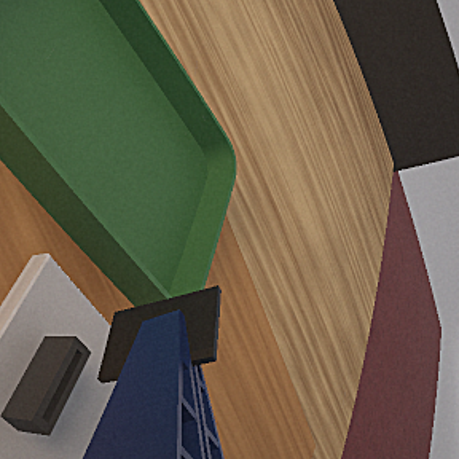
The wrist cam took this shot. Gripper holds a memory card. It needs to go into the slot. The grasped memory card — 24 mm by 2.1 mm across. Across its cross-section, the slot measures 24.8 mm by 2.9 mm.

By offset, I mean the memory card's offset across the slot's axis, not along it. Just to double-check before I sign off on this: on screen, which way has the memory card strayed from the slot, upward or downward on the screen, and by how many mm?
Upward, 11 mm
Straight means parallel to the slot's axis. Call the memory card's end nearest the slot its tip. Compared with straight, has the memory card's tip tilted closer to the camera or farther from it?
Closer to the camera.
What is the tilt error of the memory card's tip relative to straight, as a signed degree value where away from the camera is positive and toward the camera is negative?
-11°
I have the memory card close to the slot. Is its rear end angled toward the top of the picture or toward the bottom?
Top
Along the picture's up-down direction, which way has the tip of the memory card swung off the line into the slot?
Downward
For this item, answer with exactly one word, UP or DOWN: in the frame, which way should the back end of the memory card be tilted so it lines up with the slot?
DOWN
